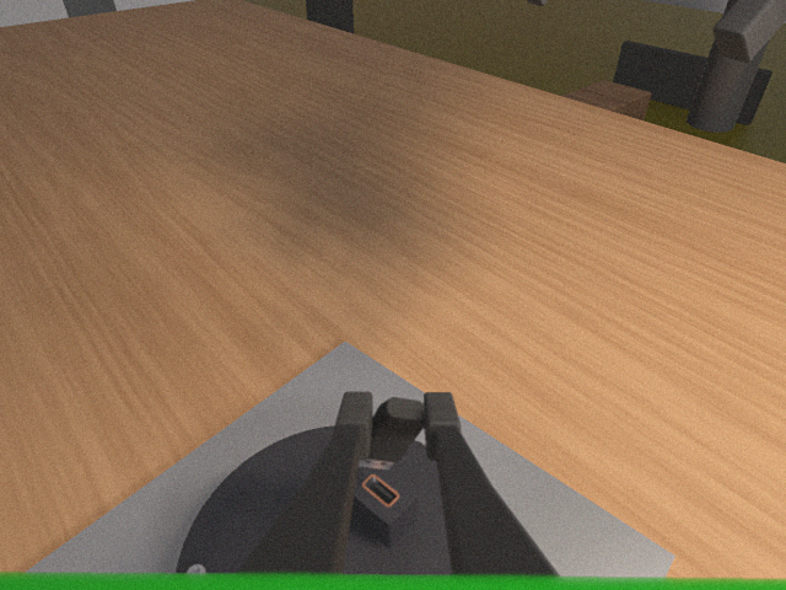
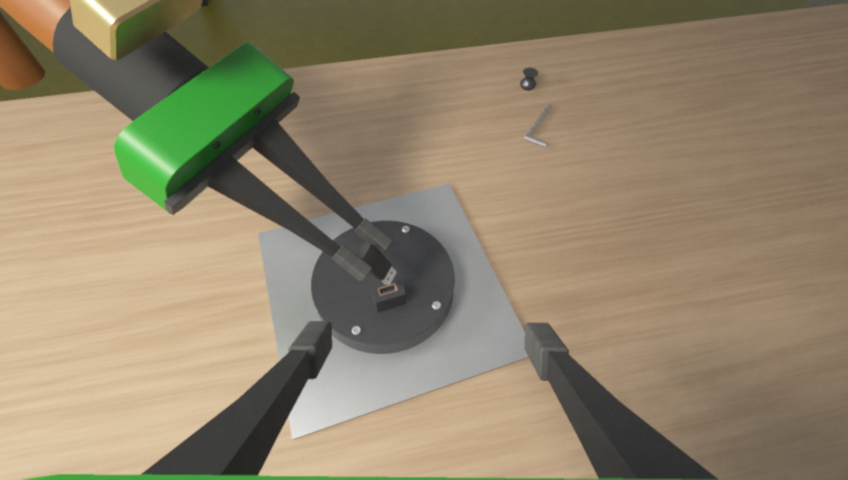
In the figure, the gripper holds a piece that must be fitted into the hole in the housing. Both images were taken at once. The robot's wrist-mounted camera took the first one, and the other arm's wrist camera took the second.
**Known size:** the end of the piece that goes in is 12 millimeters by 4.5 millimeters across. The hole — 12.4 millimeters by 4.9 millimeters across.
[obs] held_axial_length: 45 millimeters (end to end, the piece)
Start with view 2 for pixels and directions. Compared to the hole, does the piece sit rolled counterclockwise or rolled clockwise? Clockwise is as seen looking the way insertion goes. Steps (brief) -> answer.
Across its tip, its midline runs from (386, 285) to (394, 270)
Matched to the hole, that would run from (383, 281) to (397, 274)
So it's rolled about 41° counterclockwise
=> counterclockwise
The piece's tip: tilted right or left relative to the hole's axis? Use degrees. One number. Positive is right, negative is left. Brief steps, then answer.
Tip at (390, 278)
30 mm back along its center line: (373, 260)
If it were straight, that would be at (388, 255)
The difference has a component of 15.4 px left
At about 1.48 px/mm, that's 15.4 / 1.48 = 10.4 mm
Its tail end leans asin(10.4 / 30) = 20° that way, so its tip points right
=> 20
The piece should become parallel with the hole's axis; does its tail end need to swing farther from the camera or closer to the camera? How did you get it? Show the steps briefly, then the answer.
Tip at (390, 278)
30 mm back along its center line: (373, 260)
If it were straight, that would be at (388, 255)
The difference has a component of 1.7 px closer to the camera
At about 1.23 px/mm, that's 1.7 / 1.23 = 1.4 mm
Its tail end leans asin(1.4 / 30) = 3° that way, so its tip points farther from the camera
=> farther
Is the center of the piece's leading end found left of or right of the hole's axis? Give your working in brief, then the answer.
Tip at (390, 278), hole at (387, 289)
Gap along the axis ≈ 14.8 mm
Pushed straight in, it lands at (391, 288)
Its miss has a component of 4.2 px right
Scale that way ≈ 1.33 px/mm
Offset = 4.2 / 1.33 = 3.2 mm
=> right
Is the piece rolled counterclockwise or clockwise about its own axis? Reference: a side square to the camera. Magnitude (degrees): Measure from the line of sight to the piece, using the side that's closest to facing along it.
20 deg counterclockwise
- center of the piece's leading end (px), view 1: (372, 461)
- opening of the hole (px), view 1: (380, 490)
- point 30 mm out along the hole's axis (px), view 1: (379, 440)
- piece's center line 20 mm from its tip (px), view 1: (386, 441)
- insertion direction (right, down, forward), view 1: [0.00, 0.78, 0.62]
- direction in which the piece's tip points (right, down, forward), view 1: [-0.24, 0.58, 0.78]
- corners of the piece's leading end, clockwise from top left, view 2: (392, 270), (396, 271), (389, 286), (384, 284)
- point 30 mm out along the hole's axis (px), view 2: (384, 268)
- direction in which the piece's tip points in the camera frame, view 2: [0.33, 0.47, 0.82]
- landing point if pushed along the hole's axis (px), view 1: (373, 485)
